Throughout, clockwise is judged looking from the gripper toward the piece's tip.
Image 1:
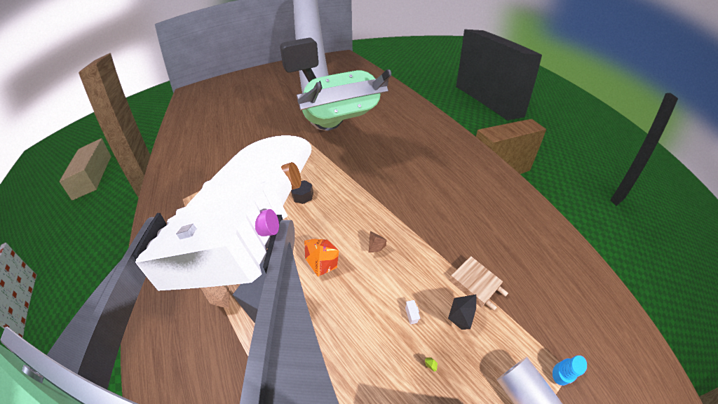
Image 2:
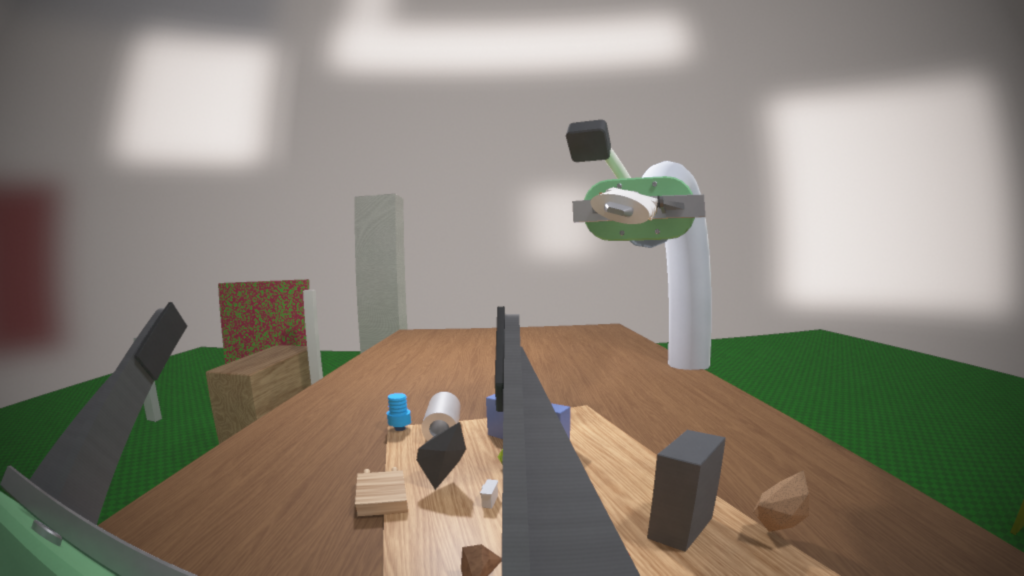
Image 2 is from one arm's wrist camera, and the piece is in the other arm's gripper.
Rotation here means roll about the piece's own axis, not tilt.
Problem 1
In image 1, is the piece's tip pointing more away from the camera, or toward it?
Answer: Away
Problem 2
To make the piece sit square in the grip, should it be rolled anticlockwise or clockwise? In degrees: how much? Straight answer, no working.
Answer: 17° clockwise
